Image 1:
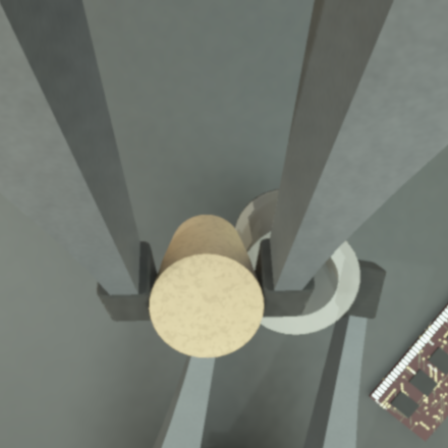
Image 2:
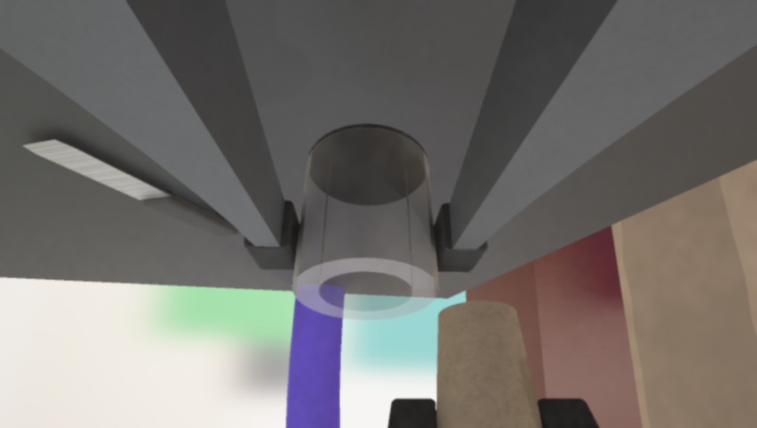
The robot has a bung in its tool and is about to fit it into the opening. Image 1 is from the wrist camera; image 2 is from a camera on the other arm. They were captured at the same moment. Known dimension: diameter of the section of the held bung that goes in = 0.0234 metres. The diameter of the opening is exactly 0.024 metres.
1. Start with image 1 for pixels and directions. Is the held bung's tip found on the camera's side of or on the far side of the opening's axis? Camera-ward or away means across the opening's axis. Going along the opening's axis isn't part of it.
camera's side

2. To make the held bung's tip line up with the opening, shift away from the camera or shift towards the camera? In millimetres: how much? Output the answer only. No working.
away, 16.7 mm

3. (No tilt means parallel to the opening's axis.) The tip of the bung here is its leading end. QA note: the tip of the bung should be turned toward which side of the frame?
Right

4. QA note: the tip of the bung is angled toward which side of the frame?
Left
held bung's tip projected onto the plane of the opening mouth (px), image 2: [475, 305]
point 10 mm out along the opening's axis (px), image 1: [304, 296]
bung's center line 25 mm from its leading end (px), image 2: [487, 416]
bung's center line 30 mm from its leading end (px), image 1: [206, 290]
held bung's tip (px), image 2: [476, 314]
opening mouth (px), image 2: [365, 293]
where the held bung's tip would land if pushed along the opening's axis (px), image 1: [206, 245]
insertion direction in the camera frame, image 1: [0.00, -0.37, 0.93]
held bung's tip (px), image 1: [206, 248]
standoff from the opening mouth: 2.7 mm

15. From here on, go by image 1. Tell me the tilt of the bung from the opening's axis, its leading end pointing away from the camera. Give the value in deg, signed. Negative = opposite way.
2

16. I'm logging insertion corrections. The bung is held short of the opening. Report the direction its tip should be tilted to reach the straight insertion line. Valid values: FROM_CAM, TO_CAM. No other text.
TO_CAM
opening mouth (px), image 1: [299, 281]
